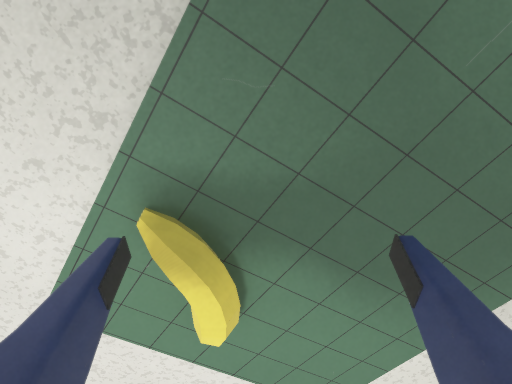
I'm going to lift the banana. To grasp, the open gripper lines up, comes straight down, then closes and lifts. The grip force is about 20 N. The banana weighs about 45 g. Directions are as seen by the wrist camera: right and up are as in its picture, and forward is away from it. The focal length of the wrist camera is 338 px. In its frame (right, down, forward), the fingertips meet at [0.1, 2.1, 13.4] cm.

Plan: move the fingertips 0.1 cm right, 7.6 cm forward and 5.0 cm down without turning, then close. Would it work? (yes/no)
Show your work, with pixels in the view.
Open fingertips: [176, 307] and [344, 306]
Their height above the table: 0.6 cm
Way in: clear.
The fingers overlap it by 1.9 cm from their tips.
Width at the pads: 2.9 cm
Once gripped, the pads press on it about 10° from head-on.
Weight: about 45 g
Center of mass: [202, 289], 2.6 cm horizontally from the middle of where it's gripped
The pads can hold that.
Answer: yes
